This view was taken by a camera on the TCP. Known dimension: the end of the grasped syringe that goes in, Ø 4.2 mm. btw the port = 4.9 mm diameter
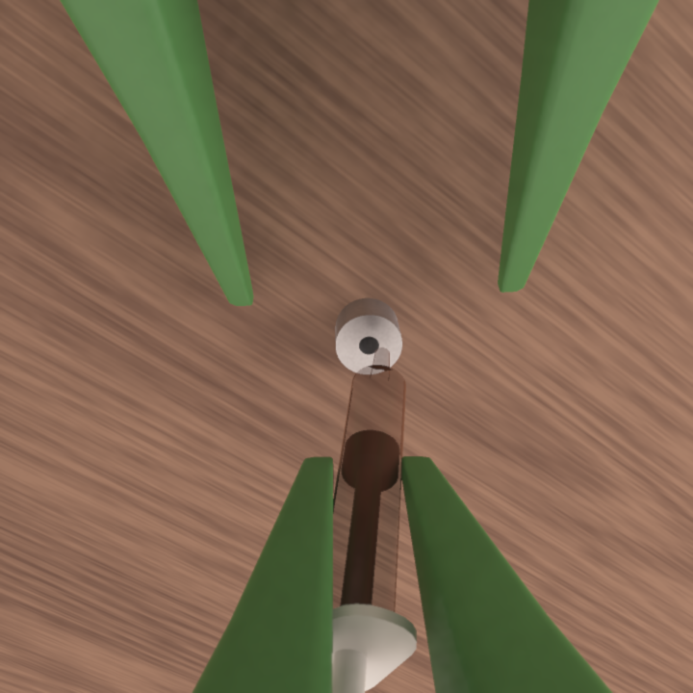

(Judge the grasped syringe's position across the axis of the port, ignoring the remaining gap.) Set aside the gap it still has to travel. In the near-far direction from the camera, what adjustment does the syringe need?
Move it farther from the camera.
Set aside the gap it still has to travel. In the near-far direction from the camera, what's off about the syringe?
It's too near the camera.
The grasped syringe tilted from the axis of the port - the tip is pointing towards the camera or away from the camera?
Towards
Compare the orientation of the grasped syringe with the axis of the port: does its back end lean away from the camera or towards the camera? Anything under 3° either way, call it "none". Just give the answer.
Away
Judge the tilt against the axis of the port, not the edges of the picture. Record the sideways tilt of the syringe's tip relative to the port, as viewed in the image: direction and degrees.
Right, 9°
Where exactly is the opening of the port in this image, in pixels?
(368,345)
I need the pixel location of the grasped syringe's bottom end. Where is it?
(382,353)
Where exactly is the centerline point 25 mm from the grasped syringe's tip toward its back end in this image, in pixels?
(374,431)
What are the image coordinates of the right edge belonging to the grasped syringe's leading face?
(389,353)
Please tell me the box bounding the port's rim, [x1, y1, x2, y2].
[358, 336, 379, 354]
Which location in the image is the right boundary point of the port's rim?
(379,344)
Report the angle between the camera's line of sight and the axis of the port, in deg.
27
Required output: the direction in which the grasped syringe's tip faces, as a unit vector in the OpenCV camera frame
[0.12, -0.60, 0.79]
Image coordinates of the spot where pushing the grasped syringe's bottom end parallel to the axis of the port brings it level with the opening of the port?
(380,339)
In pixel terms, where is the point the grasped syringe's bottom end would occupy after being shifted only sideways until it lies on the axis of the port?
(370,359)
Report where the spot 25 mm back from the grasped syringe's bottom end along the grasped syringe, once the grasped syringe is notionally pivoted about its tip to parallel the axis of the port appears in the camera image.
(391,413)
